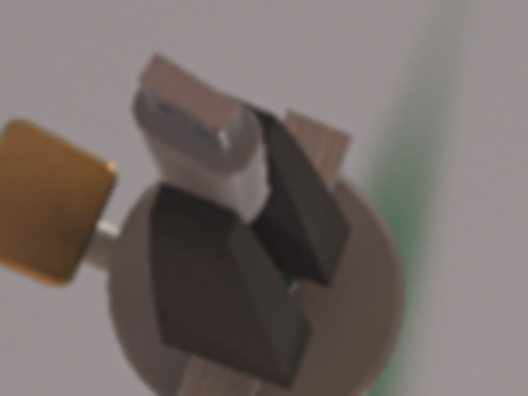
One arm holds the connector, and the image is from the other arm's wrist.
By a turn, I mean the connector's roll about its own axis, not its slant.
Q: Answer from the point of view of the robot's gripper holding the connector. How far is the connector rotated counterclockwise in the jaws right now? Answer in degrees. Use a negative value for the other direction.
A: +10
